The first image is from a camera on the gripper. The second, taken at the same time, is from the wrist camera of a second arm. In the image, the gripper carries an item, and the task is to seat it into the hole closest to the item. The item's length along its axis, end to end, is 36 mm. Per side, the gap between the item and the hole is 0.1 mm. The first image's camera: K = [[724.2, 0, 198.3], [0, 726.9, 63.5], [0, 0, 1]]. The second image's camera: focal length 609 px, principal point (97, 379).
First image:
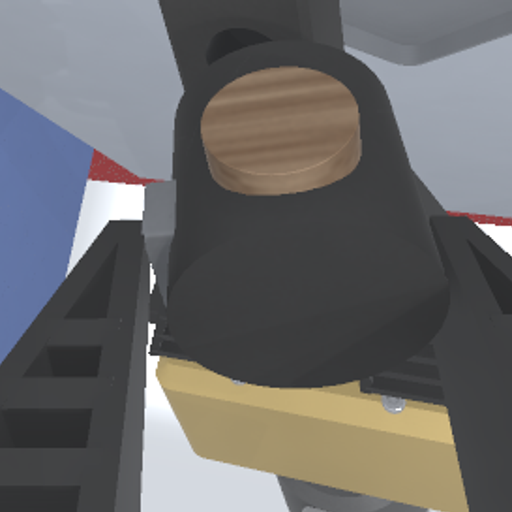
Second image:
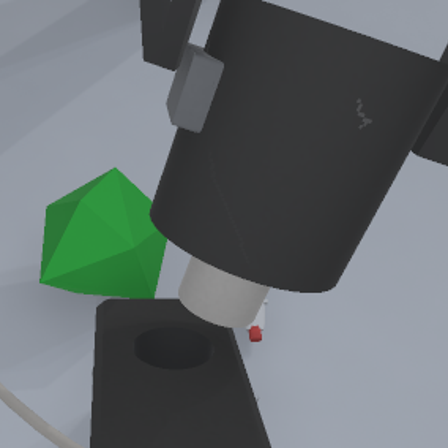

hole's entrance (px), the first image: (245, 61)
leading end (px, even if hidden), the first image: (275, 77)
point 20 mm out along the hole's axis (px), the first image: (206, 164)
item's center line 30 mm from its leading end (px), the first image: (300, 265)
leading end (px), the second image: (215, 306)
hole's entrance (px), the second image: (172, 347)
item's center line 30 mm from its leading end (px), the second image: (313, 81)
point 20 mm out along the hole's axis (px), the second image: (180, 210)
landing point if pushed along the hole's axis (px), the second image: (211, 340)
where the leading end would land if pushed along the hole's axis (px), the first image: (283, 51)

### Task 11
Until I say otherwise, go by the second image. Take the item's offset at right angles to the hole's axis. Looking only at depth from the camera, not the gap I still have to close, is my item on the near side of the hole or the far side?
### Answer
It's on the far side.

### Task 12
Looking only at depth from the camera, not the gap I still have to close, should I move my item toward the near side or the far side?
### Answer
Toward the near side.

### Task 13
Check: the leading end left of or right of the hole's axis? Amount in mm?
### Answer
right, 5 mm

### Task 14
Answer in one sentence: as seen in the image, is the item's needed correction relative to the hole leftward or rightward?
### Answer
Its needed correction is leftward.
